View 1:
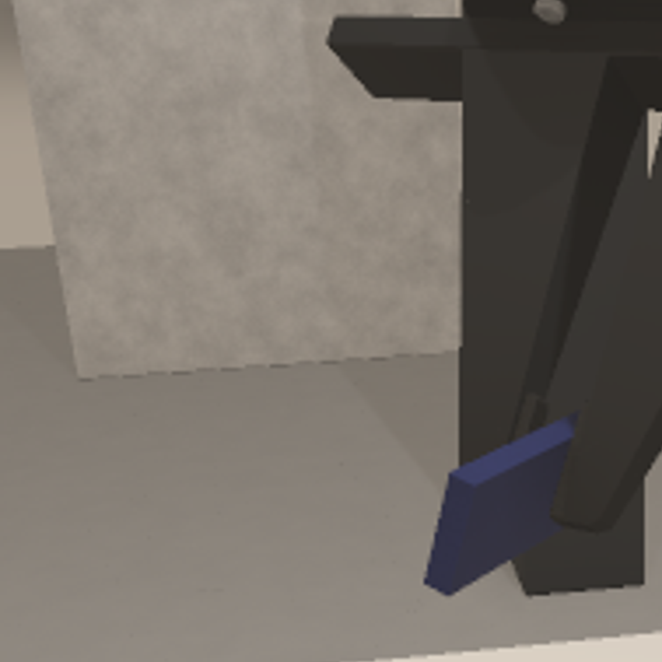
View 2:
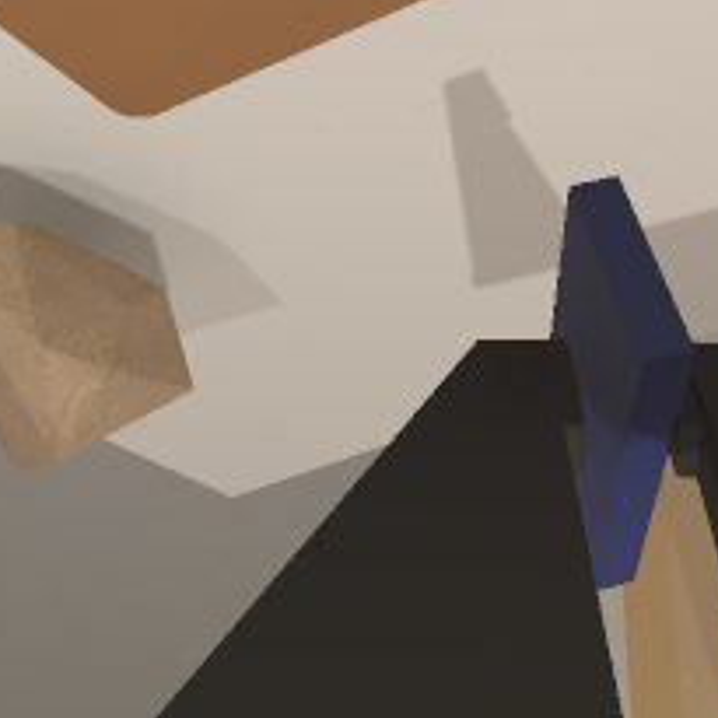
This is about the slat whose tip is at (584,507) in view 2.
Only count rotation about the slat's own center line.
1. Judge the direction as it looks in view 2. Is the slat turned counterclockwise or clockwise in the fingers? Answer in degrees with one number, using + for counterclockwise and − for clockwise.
+16

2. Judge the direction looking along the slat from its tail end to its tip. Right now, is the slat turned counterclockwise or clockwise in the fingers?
counterclockwise

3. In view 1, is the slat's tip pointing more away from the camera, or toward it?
toward

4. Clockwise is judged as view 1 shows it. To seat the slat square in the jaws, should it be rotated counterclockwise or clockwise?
counterclockwise
